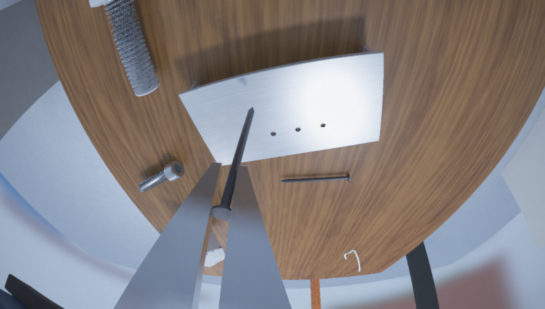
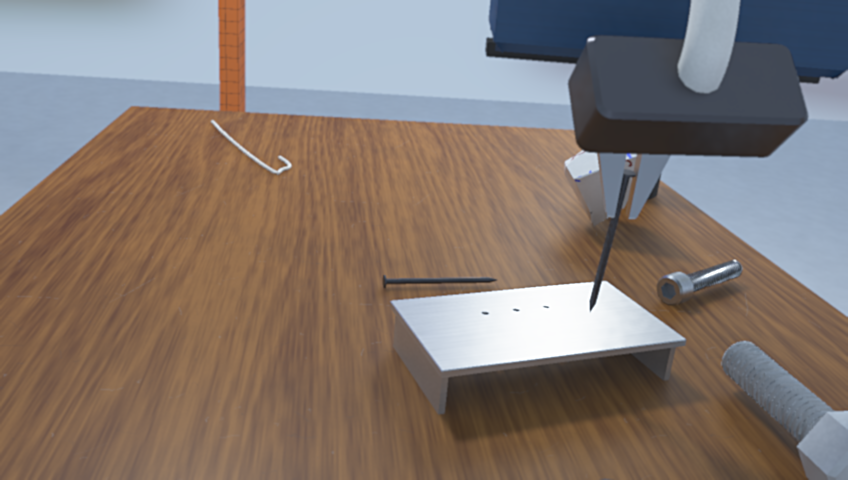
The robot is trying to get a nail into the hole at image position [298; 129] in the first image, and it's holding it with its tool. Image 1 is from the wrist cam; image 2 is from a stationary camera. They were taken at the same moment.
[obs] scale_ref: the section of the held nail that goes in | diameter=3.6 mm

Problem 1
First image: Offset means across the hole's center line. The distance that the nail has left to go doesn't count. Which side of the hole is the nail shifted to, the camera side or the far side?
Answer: The camera side, 26 mm.
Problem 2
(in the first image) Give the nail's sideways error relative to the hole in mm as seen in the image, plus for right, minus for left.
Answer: -28 mm
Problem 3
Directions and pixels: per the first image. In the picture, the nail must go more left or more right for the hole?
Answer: More right
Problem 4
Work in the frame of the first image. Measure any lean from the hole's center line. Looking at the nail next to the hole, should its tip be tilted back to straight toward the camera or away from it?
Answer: Its tip should be tilted back toward the camera.
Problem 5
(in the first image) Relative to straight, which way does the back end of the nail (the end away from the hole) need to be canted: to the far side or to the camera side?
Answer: Far side
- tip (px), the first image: x=252, y=107
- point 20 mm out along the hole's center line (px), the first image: x=300, y=150
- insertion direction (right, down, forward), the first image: [0.02, -0.71, 0.70]
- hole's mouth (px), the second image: x=516, y=310
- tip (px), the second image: x=589, y=312
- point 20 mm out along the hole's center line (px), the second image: x=521, y=273
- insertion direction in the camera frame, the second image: [-0.08, 0.93, 0.36]
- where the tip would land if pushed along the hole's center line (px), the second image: x=586, y=334
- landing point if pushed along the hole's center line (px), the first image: x=254, y=96
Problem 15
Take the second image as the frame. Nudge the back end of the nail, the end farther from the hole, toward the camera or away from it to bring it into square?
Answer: Away from it
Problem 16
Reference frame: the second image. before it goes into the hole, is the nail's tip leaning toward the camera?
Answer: no
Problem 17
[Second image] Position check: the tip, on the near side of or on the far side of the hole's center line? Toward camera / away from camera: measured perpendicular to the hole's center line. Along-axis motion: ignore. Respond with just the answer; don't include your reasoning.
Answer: near side
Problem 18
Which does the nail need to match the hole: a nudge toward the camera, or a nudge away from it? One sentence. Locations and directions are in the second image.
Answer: It needs a nudge away from the camera.
